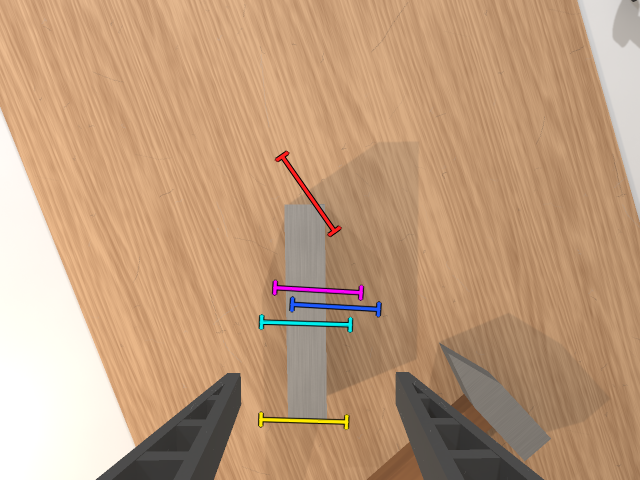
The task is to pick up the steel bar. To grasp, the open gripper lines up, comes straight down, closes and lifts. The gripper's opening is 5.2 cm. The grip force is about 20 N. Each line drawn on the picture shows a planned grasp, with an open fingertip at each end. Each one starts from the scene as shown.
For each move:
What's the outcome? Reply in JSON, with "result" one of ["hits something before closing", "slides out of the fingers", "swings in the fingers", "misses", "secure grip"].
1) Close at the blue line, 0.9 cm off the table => {"result": "hits something before closing"}
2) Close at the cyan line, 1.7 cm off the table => {"result": "secure grip"}
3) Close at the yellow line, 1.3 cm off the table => {"result": "misses"}
